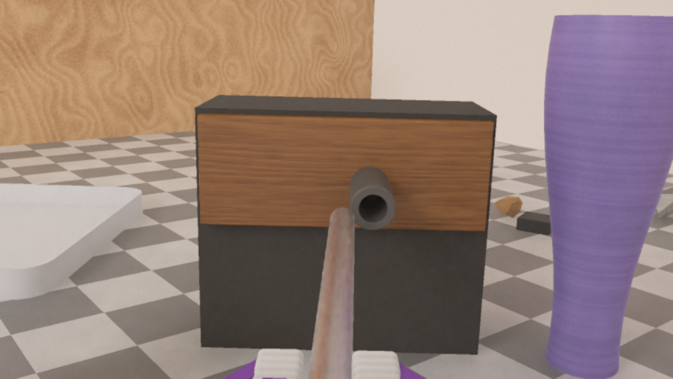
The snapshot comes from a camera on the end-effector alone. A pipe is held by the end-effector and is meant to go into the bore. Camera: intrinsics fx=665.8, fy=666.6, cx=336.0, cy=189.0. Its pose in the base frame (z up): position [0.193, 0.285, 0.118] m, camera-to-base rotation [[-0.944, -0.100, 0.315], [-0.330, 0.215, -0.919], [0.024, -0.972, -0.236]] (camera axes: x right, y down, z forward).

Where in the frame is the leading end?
[342, 219]

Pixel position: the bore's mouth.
[373, 208]

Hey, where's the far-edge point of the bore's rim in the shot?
[374, 222]

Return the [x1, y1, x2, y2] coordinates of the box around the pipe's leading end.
[330, 207, 354, 230]

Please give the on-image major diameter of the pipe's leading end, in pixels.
24 px

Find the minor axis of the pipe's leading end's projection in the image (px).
23 px

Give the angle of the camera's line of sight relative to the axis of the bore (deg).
15°

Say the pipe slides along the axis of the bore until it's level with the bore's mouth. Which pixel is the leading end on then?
[342, 213]

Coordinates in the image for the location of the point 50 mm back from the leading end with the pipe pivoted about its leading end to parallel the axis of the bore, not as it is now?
[341, 281]

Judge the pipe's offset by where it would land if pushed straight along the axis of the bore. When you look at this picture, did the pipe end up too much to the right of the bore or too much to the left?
left

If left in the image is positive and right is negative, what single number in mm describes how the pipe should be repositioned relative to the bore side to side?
-9.4 mm

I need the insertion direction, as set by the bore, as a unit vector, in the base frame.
[0.32, -0.95, 0.00]

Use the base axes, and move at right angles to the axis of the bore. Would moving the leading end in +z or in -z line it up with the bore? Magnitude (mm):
+z, 1.8 mm

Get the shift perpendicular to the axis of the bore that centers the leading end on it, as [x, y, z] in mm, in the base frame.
[-8.8, -3.0, 1.8]

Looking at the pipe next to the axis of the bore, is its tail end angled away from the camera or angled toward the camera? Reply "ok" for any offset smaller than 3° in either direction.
ok

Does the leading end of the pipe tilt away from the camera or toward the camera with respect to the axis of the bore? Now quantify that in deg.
0°

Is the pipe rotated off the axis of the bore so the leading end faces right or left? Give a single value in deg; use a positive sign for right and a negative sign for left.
1

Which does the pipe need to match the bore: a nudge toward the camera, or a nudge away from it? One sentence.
It needs a nudge toward the camera.

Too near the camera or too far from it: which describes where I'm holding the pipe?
Too far from it.
